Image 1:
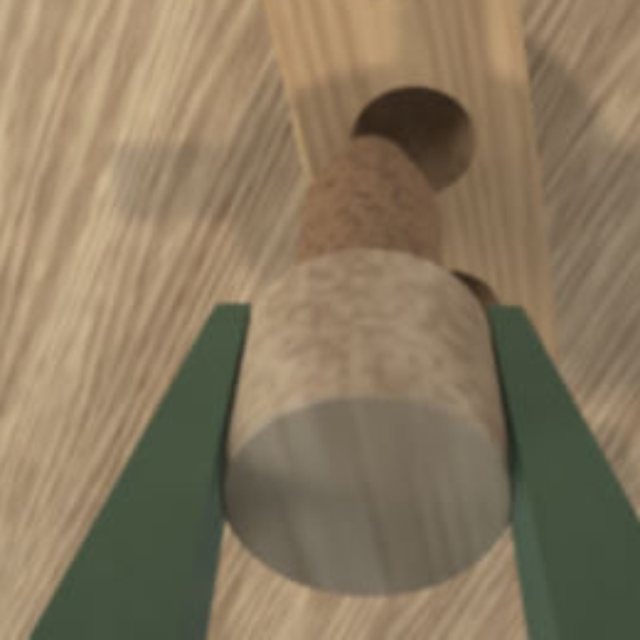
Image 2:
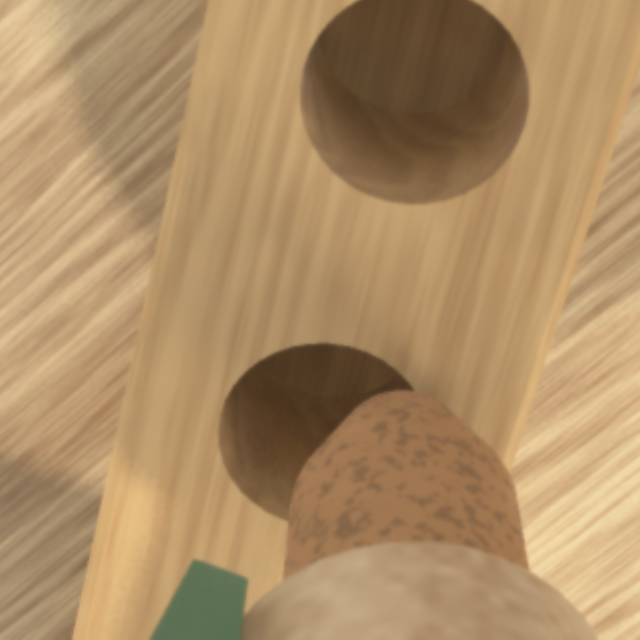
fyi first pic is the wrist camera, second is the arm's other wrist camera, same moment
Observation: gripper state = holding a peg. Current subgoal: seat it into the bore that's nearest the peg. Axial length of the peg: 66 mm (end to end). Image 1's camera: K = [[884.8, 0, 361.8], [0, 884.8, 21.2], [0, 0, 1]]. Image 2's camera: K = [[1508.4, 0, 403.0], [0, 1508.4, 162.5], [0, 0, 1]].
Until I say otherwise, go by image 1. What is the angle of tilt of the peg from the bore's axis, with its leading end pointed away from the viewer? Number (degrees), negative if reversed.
-2

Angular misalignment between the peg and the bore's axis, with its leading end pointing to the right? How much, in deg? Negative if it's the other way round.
0

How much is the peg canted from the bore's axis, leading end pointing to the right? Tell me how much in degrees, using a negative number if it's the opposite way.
0

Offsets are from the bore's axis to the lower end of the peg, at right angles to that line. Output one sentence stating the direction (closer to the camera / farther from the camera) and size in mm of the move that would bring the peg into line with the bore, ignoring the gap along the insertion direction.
Move it 3.4 mm closer to the camera.
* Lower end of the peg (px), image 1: (371, 168)
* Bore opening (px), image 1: (413, 142)
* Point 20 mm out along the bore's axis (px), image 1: (418, 205)
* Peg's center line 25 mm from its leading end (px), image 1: (370, 259)
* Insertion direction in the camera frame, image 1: [0.01, -0.37, 0.93]
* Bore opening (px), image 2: (323, 437)
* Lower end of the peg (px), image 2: (401, 447)
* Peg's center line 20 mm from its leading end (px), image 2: (405, 554)
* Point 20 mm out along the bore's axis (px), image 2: (312, 547)
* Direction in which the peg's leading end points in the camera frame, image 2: [-0.02, -0.32, 0.95]
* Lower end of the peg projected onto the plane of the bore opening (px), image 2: (401, 435)
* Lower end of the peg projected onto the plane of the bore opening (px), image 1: (371, 160)
